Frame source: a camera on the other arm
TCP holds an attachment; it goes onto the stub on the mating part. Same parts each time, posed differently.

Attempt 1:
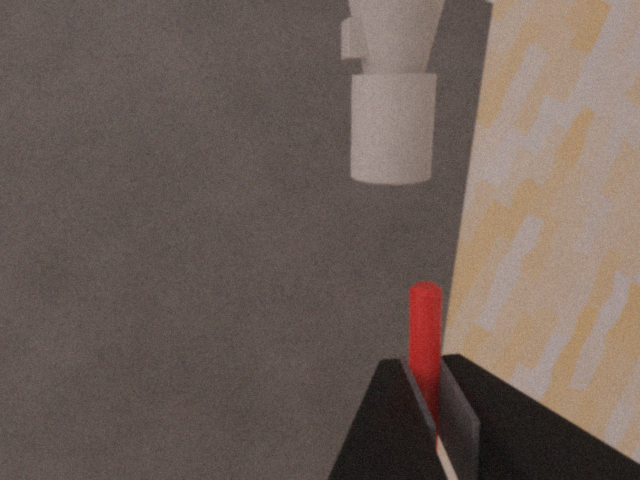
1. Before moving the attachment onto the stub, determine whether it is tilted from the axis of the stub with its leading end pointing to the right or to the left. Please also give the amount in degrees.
2° left
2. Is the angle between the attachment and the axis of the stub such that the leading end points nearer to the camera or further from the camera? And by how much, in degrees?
1° nearer
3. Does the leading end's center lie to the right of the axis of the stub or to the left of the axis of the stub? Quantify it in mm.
5.5 mm left
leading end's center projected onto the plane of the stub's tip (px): (391, 289)
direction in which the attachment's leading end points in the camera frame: [0.01, 0.95, 0.30]

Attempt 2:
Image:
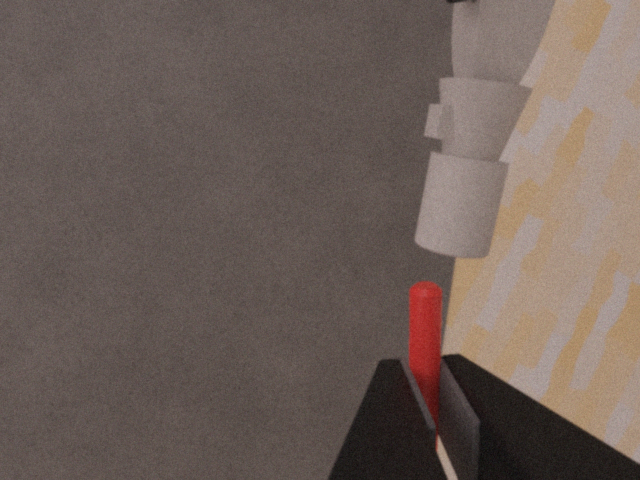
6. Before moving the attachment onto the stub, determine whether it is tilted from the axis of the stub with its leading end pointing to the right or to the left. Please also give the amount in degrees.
9° left
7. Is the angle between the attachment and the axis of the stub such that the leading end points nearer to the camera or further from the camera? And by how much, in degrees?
6° nearer
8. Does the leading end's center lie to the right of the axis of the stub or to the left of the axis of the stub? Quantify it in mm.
3.7 mm right
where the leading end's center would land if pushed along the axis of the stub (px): (449, 280)
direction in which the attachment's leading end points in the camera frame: [-0.13, 0.96, 0.25]

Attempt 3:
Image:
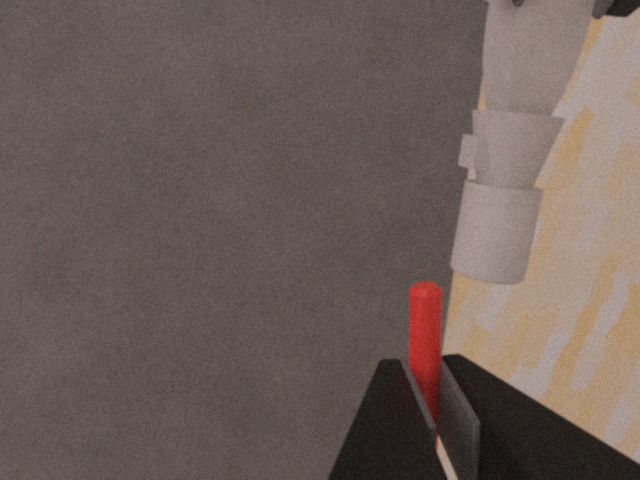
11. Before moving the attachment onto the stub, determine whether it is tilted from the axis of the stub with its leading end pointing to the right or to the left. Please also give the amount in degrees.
7° left
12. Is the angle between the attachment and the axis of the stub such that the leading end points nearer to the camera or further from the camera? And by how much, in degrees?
6° nearer
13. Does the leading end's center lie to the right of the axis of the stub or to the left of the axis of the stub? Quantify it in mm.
9.4 mm right
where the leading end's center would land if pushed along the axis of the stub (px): (486, 278)
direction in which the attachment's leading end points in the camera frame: [-0.10, 0.96, 0.25]

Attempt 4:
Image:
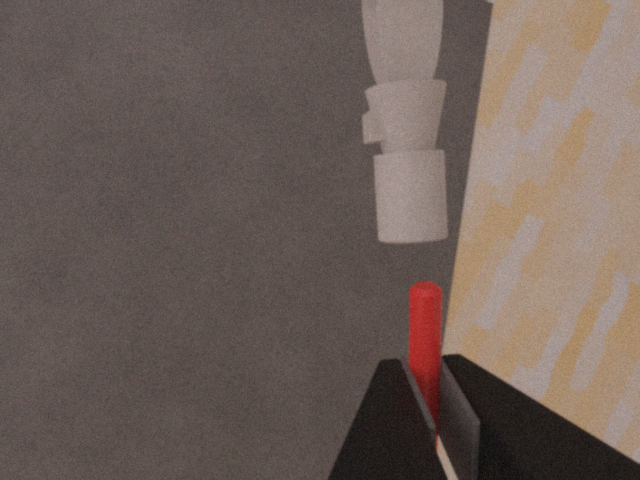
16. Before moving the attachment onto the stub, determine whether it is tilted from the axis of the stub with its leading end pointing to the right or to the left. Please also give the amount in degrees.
3° right
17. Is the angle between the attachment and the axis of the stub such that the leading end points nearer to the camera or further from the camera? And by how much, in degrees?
11° nearer
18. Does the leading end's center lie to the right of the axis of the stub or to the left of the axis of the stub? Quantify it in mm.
2.3 mm left
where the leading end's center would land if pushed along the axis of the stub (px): (412, 270)
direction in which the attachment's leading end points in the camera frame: [0.07, 0.99, 0.11]

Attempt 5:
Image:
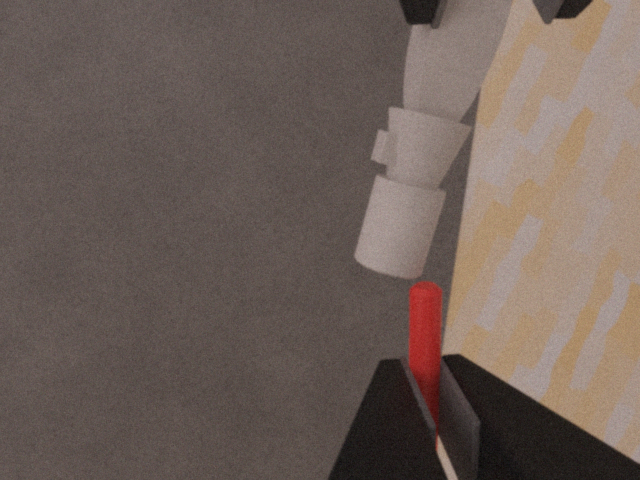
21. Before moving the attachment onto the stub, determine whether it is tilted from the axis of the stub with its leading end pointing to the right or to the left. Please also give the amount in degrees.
16° left
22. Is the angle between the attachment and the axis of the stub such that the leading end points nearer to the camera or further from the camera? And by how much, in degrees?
7° nearer
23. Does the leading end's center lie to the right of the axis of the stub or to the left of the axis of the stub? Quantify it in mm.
6.3 mm left
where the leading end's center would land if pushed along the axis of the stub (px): (387, 275)
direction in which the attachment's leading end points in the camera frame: [-0.24, 0.94, 0.24]

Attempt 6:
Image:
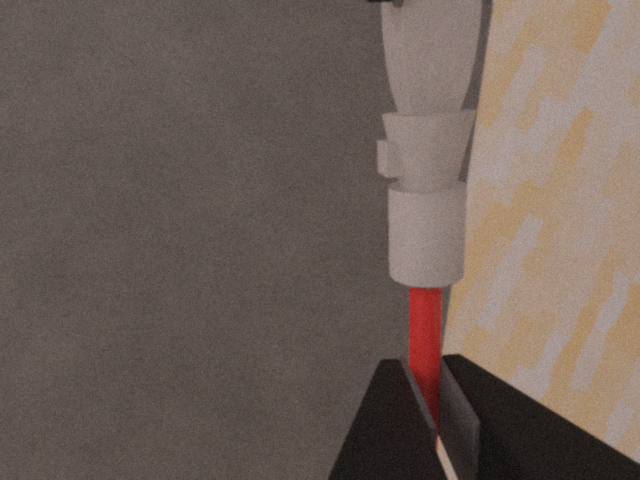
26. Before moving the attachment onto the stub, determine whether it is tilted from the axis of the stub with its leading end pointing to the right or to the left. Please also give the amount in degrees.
0°
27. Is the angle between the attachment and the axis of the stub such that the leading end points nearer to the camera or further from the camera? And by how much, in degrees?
0°
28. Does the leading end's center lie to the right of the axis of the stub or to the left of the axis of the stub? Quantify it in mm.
0.0 mm
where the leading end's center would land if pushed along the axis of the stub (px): (425, 285)
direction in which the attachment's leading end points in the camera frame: [0.06, 0.95, 0.30]

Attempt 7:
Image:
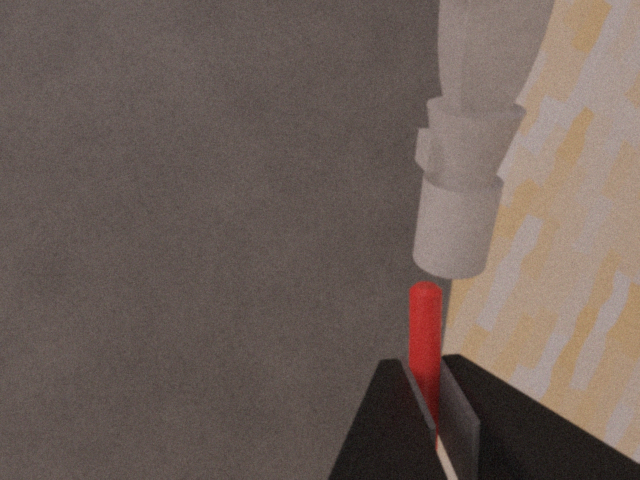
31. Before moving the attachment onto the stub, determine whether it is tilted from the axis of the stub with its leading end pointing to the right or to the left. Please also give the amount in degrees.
7° left
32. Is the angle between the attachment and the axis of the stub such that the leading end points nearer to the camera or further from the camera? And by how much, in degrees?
10° further
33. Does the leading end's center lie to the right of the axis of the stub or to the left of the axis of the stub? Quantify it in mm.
3.5 mm right
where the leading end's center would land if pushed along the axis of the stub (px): (448, 278)
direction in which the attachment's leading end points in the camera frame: [-0.02, 0.87, 0.49]
